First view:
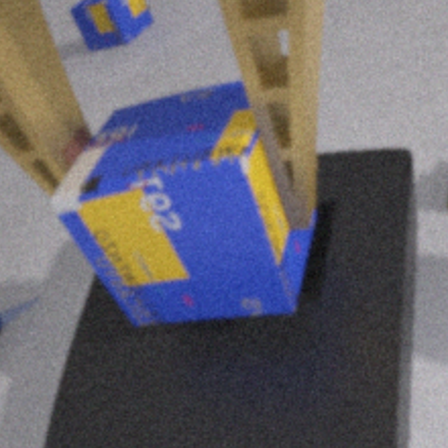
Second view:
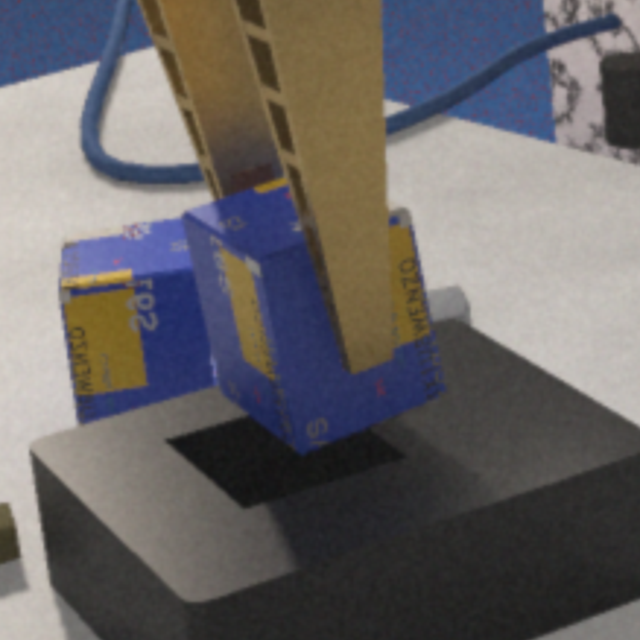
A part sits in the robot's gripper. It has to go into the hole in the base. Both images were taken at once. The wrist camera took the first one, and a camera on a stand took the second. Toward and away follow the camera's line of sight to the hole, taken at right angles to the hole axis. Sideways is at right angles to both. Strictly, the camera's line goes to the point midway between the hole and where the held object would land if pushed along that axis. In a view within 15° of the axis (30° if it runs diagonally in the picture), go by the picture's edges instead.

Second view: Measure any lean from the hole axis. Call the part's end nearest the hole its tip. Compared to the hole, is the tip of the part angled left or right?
Right.
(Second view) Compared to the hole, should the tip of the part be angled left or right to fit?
Left.
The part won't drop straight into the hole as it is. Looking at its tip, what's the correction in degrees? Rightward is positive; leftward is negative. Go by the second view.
-5°
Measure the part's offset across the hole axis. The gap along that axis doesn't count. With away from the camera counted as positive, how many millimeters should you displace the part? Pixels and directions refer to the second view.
-3.1 mm
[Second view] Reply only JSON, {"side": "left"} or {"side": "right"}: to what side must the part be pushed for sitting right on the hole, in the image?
{"side": "left"}
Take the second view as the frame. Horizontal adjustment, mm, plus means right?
-11.8 mm
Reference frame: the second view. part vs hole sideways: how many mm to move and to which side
11.8 mm, left
